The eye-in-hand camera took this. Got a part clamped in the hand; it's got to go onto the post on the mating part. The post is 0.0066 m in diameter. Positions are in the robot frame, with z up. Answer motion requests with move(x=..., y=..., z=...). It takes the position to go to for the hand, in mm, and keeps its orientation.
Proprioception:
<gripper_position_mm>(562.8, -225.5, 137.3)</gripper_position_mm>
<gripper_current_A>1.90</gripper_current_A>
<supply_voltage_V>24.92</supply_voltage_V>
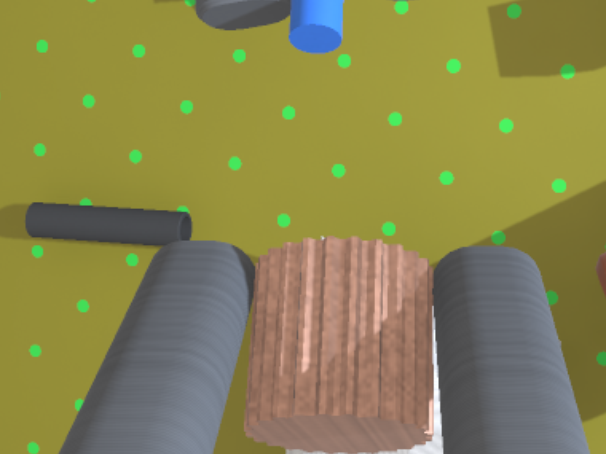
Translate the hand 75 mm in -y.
move(x=562.8, y=-300.5, z=137.3)
